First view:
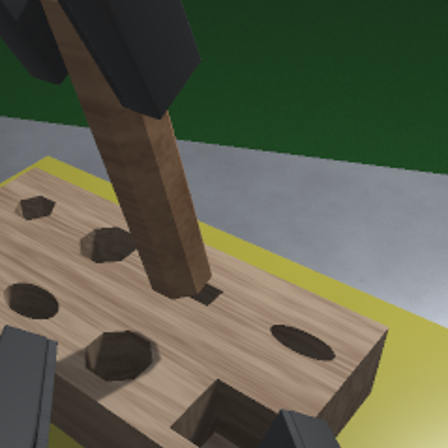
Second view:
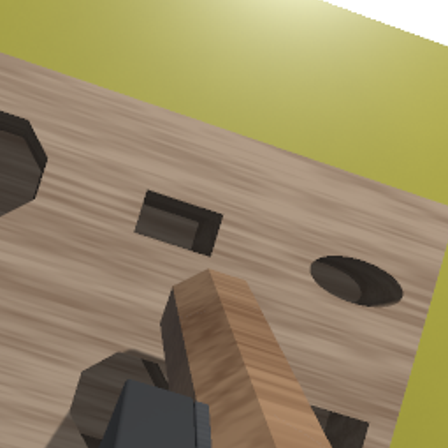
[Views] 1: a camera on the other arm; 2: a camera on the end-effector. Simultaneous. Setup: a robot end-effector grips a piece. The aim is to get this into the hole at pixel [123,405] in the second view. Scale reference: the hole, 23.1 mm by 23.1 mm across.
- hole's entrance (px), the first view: (118, 355)
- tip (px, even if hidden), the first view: (181, 275)
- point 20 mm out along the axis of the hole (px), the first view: (114, 313)
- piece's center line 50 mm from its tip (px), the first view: (145, 166)
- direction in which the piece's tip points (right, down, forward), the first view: [0.29, 0.62, 0.73]
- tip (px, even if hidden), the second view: (211, 318)
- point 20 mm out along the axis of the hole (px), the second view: (135, 415)
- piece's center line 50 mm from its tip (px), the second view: (236, 396)
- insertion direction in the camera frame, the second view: [-0.16, 0.03, 0.99]
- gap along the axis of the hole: 25 mm
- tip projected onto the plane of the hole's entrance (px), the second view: (189, 315)
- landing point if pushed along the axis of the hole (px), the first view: (181, 327)

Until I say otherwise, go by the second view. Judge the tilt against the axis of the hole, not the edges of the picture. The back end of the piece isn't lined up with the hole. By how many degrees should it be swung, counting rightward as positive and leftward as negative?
+7°

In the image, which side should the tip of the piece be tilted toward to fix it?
Left

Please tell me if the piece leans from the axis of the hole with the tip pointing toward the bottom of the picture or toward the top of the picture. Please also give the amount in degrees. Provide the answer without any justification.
up, 13°

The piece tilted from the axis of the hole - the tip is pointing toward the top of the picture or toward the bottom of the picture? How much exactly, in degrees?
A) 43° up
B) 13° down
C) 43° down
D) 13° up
D

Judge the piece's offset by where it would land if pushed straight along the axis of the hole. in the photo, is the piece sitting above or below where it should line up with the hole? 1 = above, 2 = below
1

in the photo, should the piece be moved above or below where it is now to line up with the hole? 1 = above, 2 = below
2

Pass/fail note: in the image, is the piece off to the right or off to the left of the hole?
Off to the right

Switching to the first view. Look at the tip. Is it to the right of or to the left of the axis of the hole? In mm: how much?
right, 23 mm
